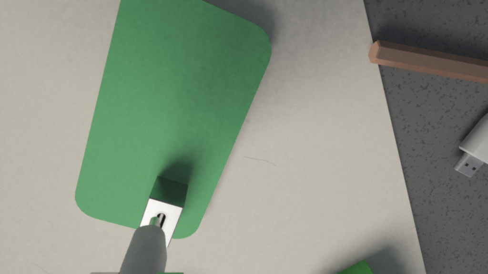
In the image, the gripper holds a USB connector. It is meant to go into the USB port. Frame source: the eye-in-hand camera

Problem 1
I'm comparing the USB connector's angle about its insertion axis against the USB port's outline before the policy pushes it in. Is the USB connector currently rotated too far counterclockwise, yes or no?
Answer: Yes.
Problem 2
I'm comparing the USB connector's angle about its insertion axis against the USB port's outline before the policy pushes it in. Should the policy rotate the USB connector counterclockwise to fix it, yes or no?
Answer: No.
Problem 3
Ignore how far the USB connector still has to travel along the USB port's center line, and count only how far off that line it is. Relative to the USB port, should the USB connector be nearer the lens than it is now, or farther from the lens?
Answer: Farther
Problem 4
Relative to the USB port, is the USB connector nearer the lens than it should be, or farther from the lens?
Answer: Nearer
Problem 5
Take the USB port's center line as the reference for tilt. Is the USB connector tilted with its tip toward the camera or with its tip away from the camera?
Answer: It's tilted 4° with its tip away from the camera.
